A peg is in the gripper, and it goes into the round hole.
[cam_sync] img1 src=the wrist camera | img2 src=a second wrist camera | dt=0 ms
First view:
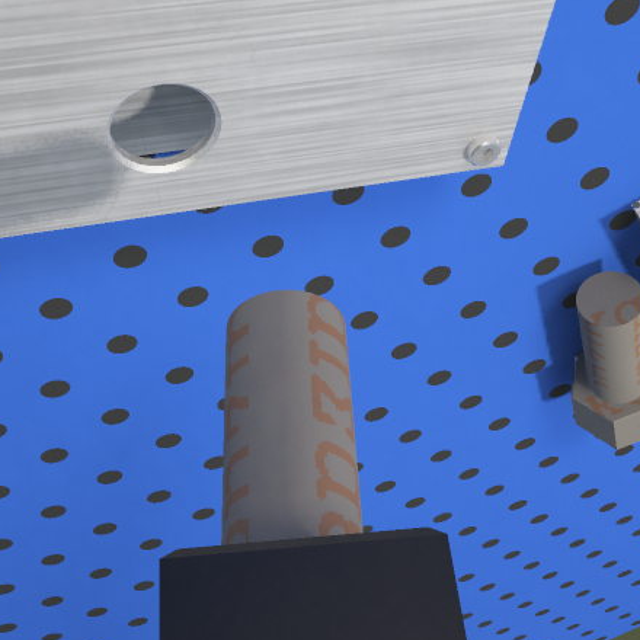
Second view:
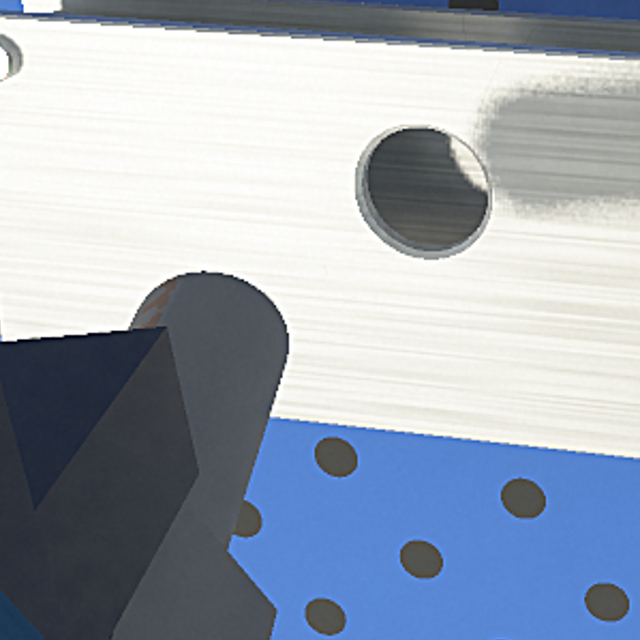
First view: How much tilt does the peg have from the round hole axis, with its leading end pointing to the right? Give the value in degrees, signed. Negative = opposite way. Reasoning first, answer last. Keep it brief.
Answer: Leading end at (285, 330)
20 mm back along its center line: (290, 462)
If it were straight, that would be at (329, 464)
The difference has a component of 37.5 px to the left
At about 8.64 px/mm, that's 37.5 / 8.64 = 4.3 mm
Its rear end leans asin(4.3 / 20) = 12° that way, so its leading end points to the right
=> +12
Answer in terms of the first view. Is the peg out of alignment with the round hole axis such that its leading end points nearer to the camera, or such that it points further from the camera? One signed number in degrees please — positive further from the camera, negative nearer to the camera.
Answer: +7
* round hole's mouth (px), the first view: (164, 130)
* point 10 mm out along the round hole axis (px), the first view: (176, 175)
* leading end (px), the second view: (211, 339)
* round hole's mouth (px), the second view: (422, 192)
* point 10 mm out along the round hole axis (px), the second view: (395, 221)
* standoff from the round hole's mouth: 41.7 mm
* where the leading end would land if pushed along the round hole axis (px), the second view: (360, 195)
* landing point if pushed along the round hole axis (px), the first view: (216, 117)
